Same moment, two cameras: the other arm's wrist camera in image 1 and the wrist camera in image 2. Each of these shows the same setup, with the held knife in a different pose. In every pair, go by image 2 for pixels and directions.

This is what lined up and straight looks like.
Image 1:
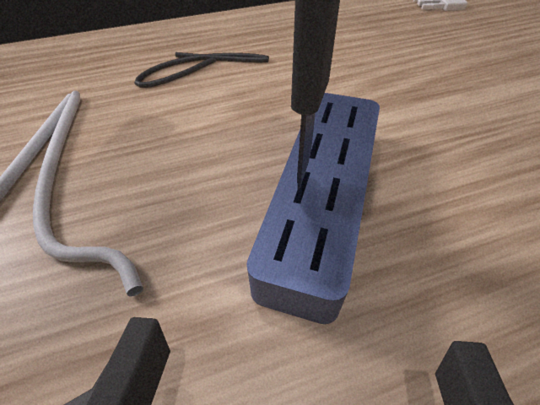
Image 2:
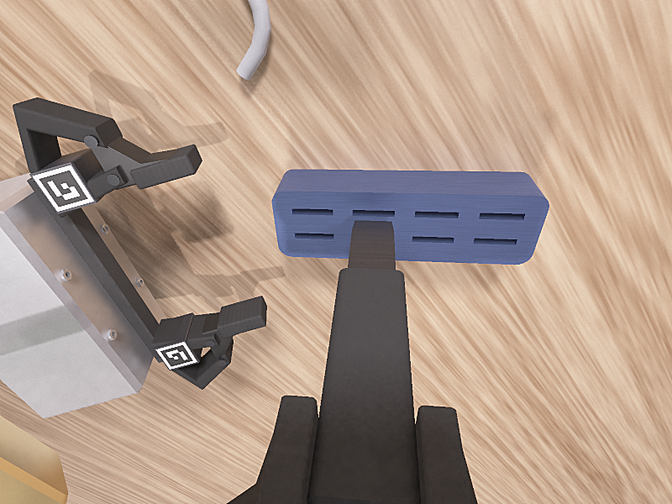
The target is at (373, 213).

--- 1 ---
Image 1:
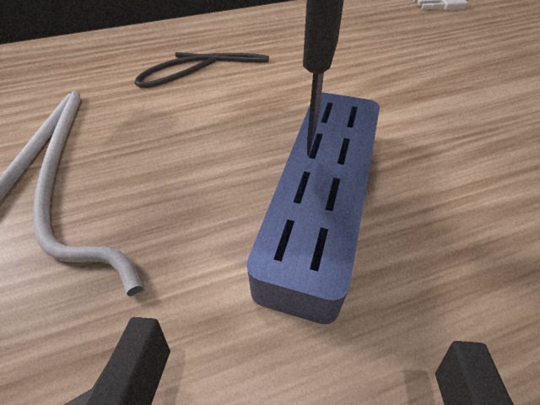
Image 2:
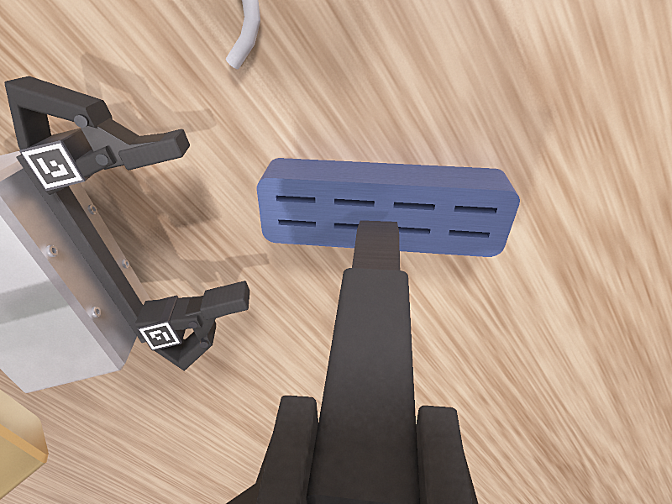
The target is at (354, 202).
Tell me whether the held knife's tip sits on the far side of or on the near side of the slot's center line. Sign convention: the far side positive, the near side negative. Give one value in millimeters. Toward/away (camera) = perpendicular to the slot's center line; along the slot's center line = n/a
+0.3
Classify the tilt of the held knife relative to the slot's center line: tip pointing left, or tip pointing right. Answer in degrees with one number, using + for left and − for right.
-1
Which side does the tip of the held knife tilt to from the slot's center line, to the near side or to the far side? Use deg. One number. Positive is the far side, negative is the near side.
0
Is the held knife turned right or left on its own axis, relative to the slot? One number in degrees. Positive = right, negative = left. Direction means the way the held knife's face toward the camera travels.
-2
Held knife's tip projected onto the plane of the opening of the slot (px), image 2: (378, 204)
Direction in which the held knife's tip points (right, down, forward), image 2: [0.12, -0.59, 0.80]
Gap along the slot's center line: 15.0 mm

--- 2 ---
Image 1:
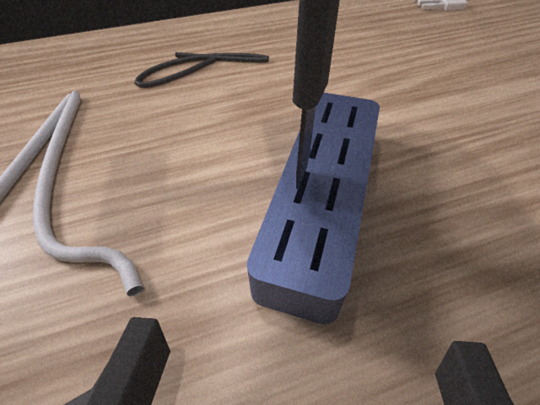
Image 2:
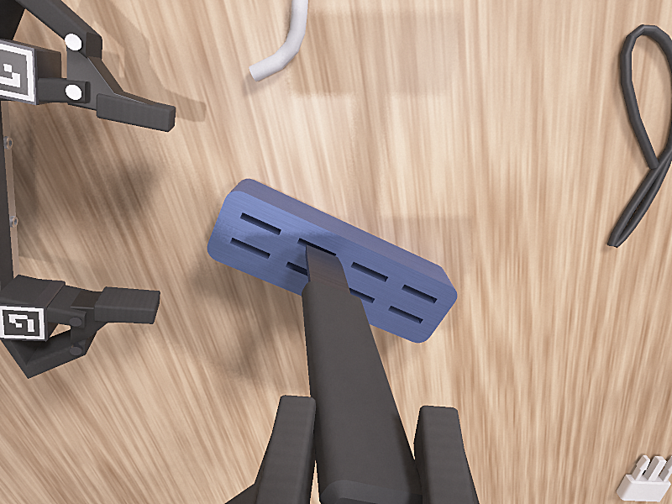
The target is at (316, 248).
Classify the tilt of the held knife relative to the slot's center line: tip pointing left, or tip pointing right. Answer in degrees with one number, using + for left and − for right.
+7
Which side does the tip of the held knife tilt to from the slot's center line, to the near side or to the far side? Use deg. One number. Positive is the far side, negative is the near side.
-2
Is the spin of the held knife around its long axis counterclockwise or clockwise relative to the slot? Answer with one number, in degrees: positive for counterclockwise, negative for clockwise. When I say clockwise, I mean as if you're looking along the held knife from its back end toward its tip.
-1
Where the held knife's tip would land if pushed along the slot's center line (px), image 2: (322, 249)
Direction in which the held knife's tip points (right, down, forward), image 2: [-0.12, -0.45, 0.88]
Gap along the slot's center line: 3.1 mm

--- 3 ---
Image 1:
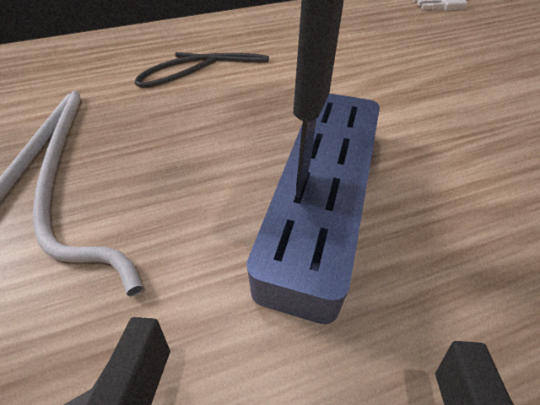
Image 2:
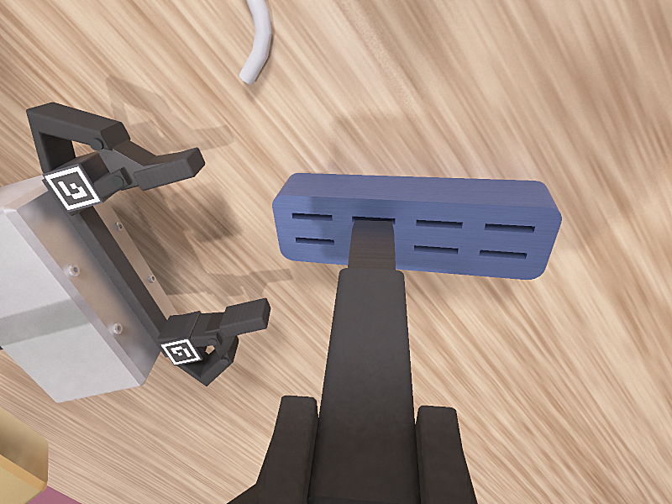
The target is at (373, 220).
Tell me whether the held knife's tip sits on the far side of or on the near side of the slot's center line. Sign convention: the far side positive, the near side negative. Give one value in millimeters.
0.0
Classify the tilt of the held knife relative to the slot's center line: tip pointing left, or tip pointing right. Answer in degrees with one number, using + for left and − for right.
+6
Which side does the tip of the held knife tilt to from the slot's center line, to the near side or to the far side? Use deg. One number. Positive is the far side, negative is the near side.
+1
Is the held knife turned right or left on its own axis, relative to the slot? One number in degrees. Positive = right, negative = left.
+2
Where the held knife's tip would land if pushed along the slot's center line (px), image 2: (373, 220)
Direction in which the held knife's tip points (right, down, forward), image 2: [0.10, -0.59, 0.80]
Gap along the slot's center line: 1.0 mm
